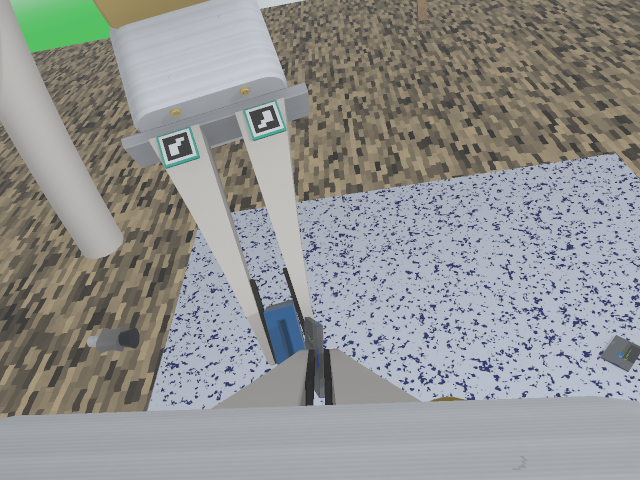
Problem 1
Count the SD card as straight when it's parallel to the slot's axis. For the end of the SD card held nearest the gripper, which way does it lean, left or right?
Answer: right
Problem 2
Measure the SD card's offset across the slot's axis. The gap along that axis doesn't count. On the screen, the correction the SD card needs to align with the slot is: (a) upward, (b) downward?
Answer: (b) downward
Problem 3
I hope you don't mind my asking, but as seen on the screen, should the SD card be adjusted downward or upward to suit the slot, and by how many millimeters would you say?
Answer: Downward, 3 mm
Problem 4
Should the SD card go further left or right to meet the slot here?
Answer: left
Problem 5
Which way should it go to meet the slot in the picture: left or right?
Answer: Left
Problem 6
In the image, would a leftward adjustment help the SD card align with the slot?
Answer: Yes
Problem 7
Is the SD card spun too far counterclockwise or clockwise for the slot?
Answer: Clockwise
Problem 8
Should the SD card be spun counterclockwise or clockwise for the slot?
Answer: Counterclockwise
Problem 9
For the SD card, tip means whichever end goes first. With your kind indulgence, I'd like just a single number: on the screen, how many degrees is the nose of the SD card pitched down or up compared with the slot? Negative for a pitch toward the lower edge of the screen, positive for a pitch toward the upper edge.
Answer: -2.3°
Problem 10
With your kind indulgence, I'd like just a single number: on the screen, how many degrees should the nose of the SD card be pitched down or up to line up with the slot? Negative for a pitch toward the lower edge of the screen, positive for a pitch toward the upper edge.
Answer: +2.3°
